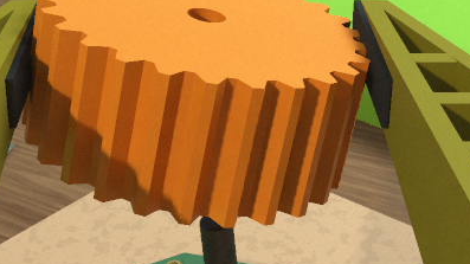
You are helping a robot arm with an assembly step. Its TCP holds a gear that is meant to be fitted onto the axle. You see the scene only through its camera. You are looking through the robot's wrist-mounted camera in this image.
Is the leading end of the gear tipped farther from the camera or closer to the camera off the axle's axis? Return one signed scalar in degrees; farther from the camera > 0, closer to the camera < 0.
-1

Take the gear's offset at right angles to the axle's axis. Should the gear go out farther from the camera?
No

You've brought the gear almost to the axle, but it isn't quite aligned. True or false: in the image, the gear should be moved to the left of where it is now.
False

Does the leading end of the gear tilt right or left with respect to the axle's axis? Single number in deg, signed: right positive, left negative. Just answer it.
-16

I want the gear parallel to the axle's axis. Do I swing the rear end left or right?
Left
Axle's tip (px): x=215, y=219
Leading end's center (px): x=183, y=136
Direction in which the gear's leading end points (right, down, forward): [-0.17, 0.93, 0.32]
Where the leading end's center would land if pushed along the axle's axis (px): x=193, y=214
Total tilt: 16 degrees
